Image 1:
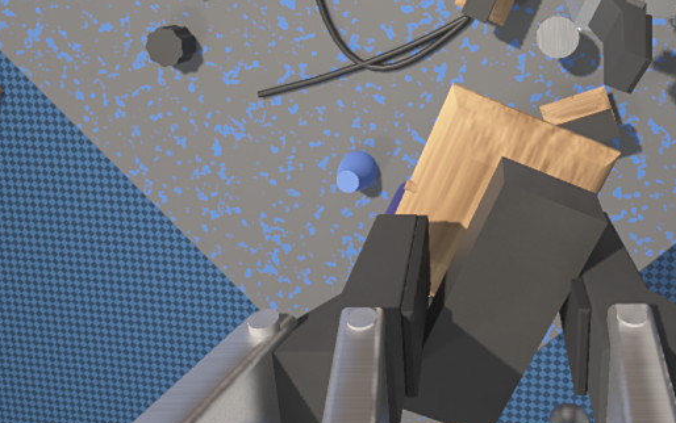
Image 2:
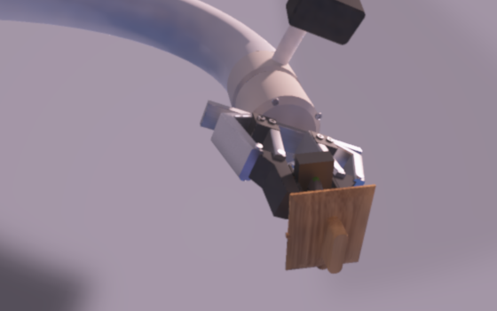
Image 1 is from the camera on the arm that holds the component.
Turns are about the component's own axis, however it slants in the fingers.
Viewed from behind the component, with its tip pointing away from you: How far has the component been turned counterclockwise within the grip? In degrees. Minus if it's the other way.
-24

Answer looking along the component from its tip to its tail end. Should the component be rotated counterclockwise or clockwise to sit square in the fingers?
clockwise
